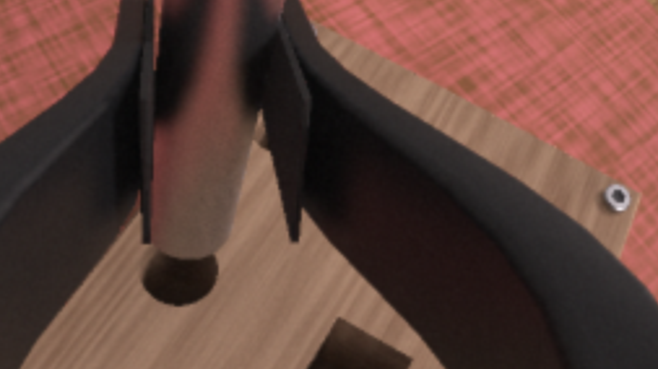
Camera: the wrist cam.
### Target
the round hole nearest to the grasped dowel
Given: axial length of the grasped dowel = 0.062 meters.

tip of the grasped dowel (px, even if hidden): [185, 227]
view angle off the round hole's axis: 22.0°
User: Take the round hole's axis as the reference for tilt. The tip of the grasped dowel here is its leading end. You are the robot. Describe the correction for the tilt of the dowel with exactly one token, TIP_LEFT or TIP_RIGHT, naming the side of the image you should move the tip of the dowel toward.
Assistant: TIP_RIGHT
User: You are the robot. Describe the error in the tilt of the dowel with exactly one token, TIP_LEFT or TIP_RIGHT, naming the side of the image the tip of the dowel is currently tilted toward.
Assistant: TIP_LEFT
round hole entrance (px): [178, 269]
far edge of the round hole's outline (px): [179, 233]
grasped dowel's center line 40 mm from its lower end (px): [216, 38]
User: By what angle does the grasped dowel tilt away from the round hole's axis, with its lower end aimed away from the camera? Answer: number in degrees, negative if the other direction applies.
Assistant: -9.6
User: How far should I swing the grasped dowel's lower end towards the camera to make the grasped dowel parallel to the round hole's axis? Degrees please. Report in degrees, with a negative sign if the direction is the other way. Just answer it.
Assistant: -9.6
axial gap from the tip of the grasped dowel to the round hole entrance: 22.5 mm
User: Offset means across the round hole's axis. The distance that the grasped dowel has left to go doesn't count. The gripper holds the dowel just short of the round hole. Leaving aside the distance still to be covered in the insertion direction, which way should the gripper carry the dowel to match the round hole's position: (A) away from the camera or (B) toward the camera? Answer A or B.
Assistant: A
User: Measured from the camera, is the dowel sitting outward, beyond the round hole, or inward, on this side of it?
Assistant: Inward
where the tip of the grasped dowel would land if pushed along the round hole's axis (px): [183, 280]
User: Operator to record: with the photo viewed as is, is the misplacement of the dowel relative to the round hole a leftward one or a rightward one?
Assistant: Rightward
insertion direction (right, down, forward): [0.00, 0.60, 0.80]
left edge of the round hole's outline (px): [138, 267]
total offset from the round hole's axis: 2.4 mm
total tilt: 10.4°
